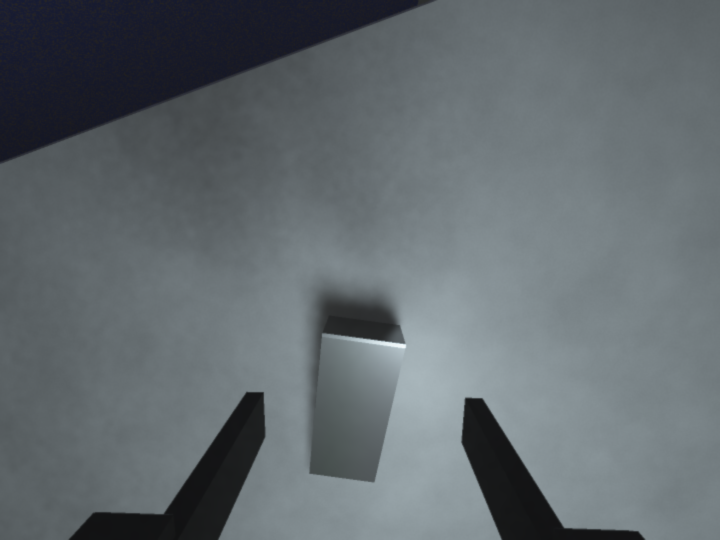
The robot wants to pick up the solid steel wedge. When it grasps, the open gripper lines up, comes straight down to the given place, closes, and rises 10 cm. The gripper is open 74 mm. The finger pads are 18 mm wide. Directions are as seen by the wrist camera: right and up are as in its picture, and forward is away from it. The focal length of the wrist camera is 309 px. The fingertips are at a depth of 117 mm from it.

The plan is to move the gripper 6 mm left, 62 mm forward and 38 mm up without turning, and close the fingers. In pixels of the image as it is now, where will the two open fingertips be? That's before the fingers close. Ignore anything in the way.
(288, 298) and (416, 300)

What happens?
The fingers miss it, and close on air.

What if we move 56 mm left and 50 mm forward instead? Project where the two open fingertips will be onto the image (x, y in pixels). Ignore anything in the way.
(190, 369) and (326, 373)

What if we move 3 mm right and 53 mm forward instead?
(300, 368) and (435, 371)

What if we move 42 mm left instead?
(155, 411) and (349, 417)
